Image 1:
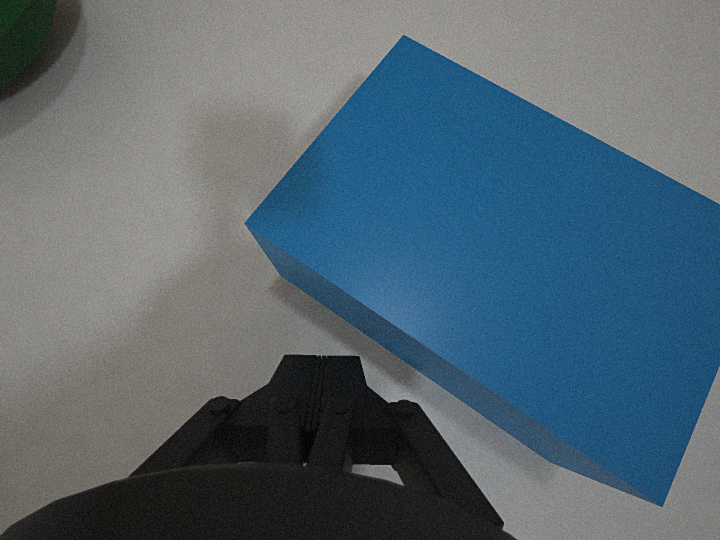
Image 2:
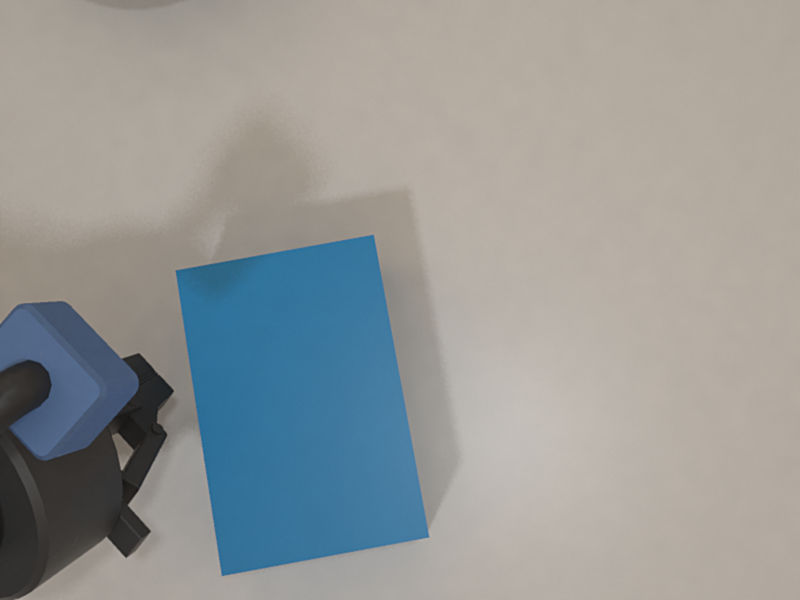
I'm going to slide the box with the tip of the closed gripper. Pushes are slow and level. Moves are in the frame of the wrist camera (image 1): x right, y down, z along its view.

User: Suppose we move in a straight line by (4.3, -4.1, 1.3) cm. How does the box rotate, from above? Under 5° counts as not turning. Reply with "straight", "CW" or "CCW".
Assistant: CW

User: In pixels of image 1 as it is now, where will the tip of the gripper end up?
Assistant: (457, 235)

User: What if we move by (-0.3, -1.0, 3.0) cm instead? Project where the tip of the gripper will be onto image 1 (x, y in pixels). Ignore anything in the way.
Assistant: (321, 323)

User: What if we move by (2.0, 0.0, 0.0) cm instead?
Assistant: (390, 371)
